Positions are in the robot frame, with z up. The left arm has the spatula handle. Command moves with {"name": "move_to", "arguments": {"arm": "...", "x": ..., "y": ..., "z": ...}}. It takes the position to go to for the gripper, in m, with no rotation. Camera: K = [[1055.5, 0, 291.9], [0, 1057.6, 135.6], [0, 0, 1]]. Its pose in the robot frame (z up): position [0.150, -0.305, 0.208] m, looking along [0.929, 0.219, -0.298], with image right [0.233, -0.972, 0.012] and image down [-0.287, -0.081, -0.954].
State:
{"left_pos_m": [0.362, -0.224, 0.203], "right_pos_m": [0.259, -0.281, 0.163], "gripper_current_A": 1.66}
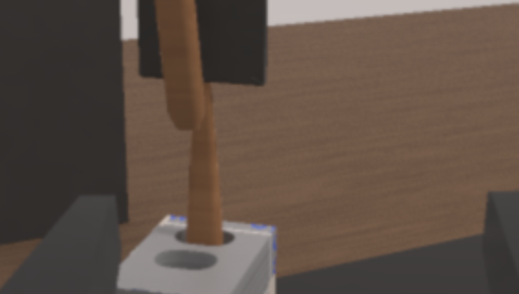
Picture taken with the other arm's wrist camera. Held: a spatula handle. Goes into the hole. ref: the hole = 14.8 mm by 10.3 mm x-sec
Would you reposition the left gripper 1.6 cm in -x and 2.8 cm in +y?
{"name": "move_to", "arguments": {"arm": "left", "x": 0.346, "y": -0.196, "z": 0.203}}
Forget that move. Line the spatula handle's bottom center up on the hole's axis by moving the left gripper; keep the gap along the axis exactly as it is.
{"name": "move_to", "arguments": {"arm": "left", "x": 0.359, "y": -0.224, "z": 0.203}}
